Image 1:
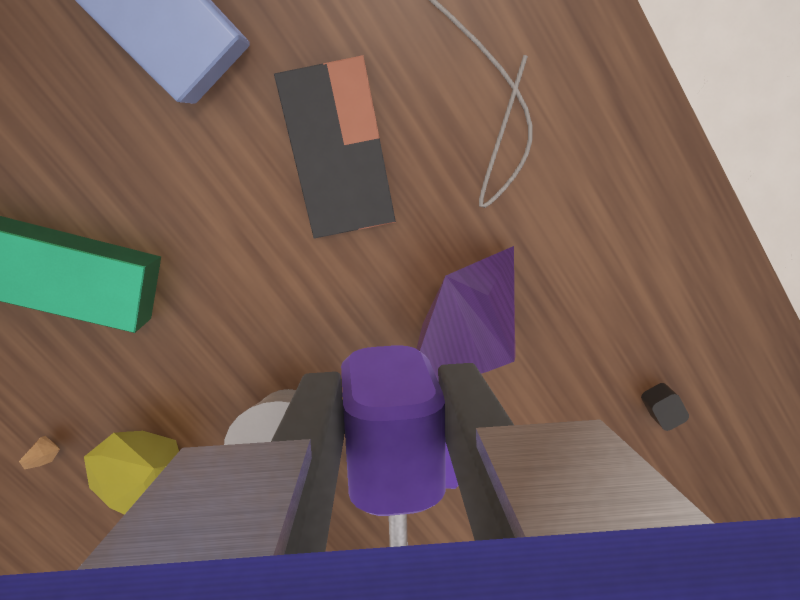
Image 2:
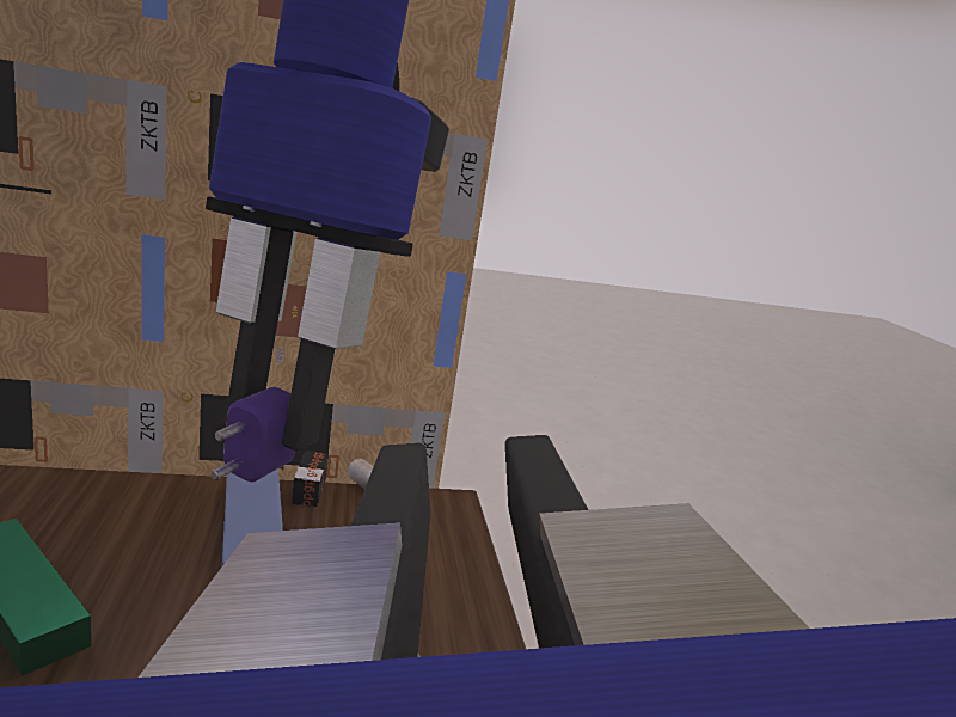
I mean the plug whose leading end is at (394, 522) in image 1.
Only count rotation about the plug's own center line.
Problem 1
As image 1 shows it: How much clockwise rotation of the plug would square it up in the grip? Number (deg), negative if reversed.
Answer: 4
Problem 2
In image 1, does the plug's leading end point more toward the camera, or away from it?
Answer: Away
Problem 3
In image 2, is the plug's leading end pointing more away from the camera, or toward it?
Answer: Toward
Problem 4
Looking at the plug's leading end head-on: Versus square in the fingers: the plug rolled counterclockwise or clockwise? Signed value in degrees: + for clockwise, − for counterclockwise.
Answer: 4
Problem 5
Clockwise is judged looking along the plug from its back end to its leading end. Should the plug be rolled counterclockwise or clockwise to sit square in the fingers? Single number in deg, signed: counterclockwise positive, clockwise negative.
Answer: -4
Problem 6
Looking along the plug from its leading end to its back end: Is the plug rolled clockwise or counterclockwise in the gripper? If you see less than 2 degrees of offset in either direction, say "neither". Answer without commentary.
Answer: Clockwise
